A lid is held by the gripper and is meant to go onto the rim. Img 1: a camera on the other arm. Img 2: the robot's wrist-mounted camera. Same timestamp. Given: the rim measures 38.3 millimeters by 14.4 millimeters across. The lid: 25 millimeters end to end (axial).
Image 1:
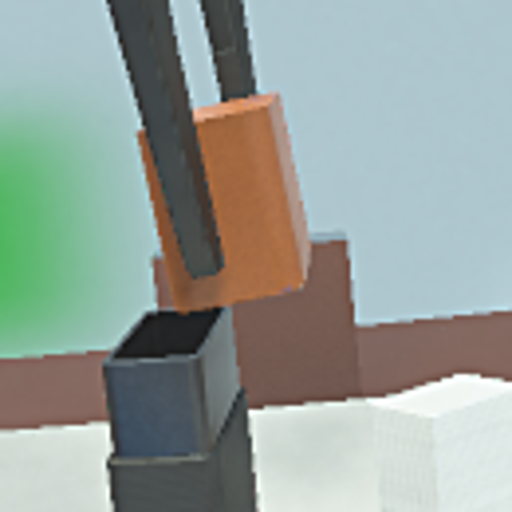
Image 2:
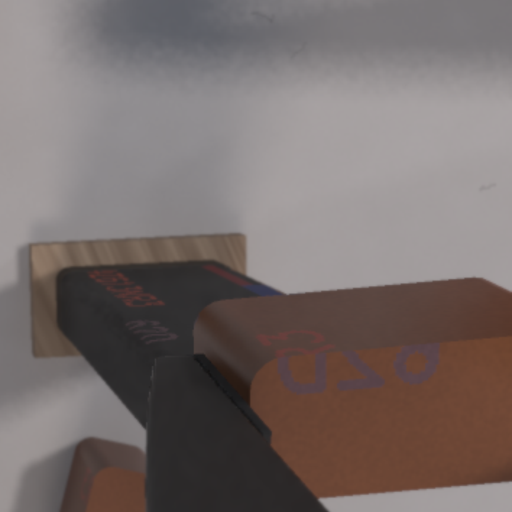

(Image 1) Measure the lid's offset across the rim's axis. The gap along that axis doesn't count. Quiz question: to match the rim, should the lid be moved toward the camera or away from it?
Away from it

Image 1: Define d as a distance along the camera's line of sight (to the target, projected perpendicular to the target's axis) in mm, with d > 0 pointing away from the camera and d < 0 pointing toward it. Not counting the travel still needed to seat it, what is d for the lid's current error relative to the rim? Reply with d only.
-2.8

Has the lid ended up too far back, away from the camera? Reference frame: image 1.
No

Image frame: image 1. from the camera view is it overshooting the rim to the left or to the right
to the right

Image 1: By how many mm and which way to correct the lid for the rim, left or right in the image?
12.4 mm left

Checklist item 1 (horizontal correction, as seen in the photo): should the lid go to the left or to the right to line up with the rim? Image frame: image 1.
Left

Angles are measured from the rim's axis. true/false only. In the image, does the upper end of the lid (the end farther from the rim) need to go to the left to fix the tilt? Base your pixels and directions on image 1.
false

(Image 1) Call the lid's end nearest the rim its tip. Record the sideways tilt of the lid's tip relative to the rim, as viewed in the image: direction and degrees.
Right, 6°

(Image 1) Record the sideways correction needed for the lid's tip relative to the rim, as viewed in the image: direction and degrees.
Left, 6°
